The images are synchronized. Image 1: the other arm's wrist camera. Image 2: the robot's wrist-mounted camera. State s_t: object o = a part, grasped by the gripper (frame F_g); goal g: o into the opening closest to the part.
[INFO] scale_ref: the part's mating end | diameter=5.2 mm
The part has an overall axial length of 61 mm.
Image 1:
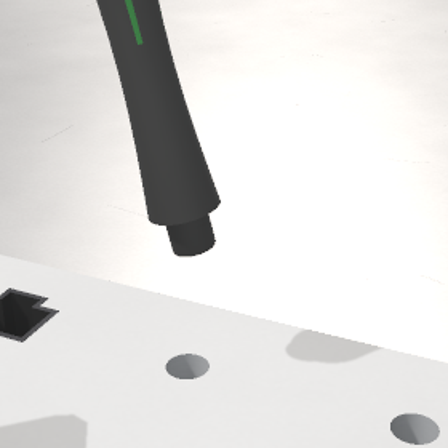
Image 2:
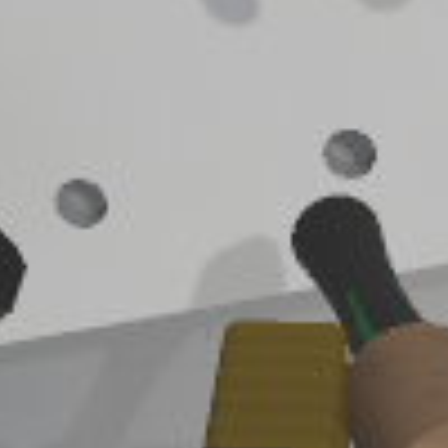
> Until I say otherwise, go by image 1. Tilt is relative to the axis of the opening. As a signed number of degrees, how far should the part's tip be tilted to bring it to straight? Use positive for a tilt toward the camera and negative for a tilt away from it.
-5°
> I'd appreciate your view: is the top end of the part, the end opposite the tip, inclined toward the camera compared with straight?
No
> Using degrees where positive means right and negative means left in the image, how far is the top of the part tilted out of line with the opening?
-12°
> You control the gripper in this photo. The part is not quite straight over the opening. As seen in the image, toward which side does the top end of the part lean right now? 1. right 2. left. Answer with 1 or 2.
2
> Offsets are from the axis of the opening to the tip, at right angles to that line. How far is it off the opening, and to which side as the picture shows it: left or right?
1.3 mm to the right
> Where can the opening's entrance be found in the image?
[187, 366]
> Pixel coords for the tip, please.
[194, 247]
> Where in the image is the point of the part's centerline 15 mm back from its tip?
[161, 126]
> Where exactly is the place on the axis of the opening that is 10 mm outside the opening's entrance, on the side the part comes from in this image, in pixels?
[185, 298]
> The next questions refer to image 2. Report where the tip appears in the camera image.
[328, 222]
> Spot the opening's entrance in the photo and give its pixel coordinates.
[349, 154]
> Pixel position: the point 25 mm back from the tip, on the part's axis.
[374, 313]
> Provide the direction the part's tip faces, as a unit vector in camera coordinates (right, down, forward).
[-0.23, -0.33, 0.92]
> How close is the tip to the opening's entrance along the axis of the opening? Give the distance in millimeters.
17.0 mm
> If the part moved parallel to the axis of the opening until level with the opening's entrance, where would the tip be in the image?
[339, 160]
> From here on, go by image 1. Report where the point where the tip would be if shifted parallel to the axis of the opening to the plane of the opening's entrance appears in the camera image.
[198, 366]
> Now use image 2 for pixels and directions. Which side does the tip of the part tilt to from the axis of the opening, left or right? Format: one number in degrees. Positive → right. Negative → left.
-12
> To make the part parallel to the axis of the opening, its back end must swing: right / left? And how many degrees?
12° left
